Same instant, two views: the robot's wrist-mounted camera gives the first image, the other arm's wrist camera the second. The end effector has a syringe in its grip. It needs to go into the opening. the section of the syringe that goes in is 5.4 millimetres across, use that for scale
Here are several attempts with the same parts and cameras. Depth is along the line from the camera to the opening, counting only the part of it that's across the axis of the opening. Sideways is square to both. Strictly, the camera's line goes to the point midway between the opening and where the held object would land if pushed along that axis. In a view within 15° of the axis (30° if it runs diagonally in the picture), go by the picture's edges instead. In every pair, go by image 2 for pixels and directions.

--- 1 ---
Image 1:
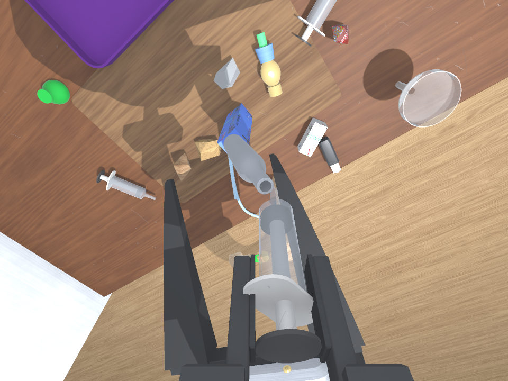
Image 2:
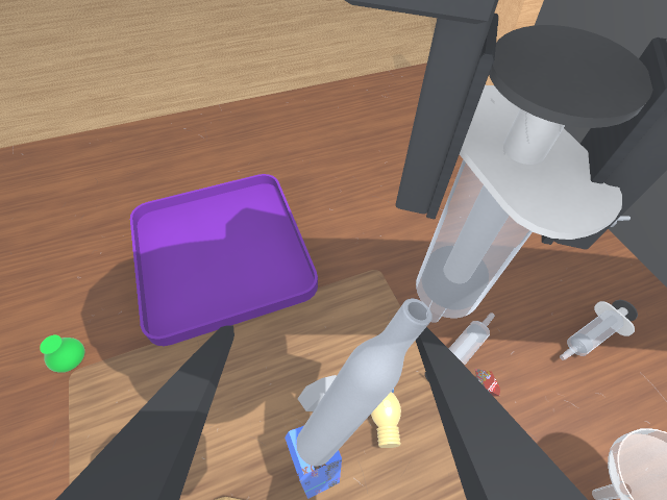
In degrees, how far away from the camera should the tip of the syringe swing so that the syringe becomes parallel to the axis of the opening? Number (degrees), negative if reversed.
-19
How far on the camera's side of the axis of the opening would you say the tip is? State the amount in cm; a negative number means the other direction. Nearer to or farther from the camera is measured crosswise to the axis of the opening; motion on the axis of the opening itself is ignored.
0.01
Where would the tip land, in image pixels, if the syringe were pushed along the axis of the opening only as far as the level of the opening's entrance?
(429,320)

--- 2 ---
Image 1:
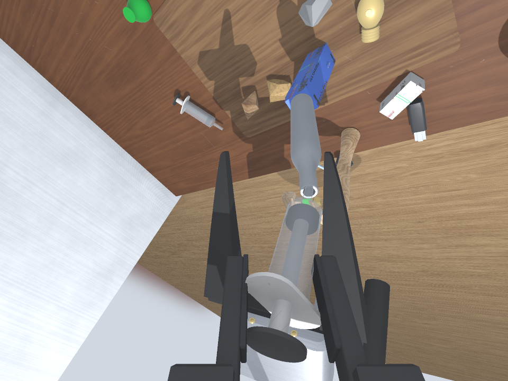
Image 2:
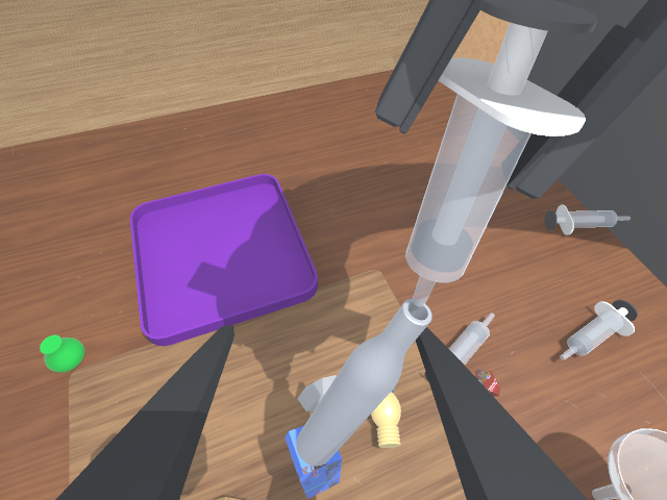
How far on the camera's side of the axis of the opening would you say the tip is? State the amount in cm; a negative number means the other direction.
-0.31
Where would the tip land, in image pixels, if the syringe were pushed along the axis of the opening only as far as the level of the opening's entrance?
(417,302)

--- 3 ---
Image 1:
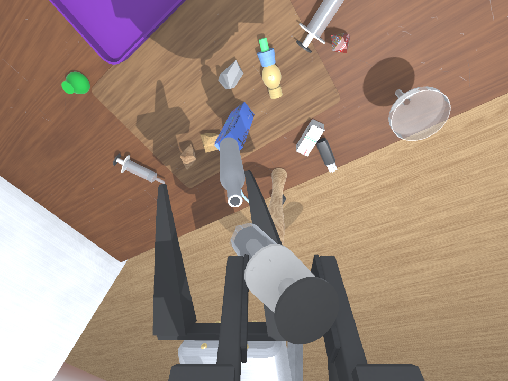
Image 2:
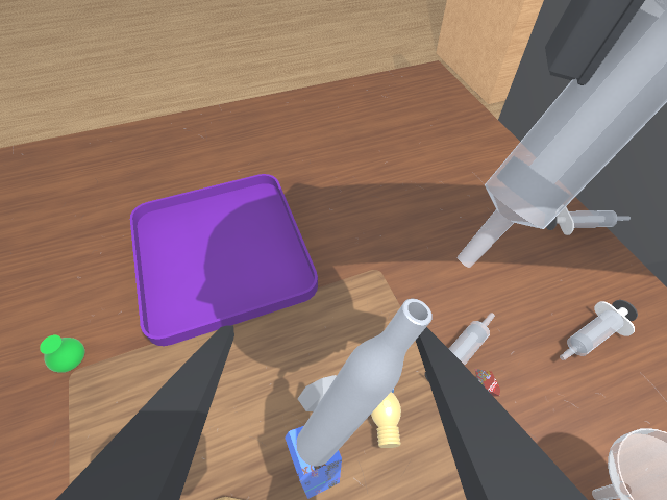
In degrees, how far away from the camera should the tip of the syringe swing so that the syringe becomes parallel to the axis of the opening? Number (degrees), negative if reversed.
20
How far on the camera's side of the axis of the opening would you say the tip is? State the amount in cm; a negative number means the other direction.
0.30
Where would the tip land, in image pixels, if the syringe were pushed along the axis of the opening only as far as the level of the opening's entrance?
(418,319)

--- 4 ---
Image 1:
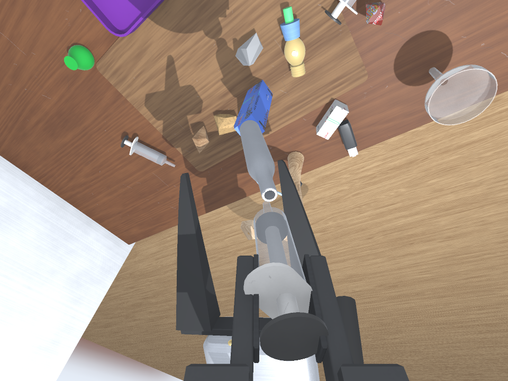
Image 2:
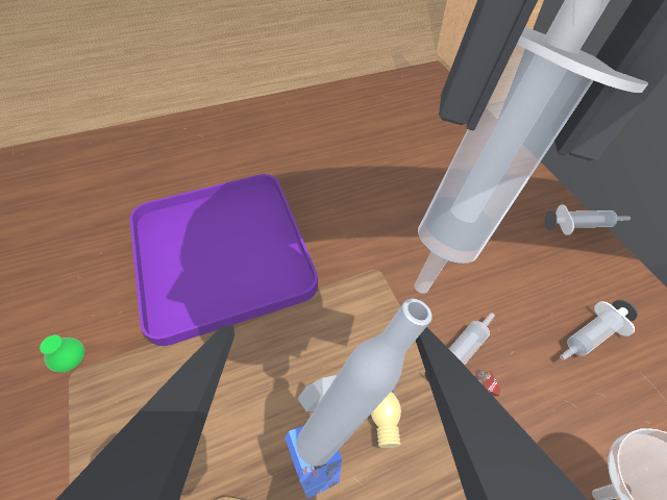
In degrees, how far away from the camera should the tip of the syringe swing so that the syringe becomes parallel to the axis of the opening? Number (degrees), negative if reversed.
3
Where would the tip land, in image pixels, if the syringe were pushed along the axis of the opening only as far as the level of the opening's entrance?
(407,306)
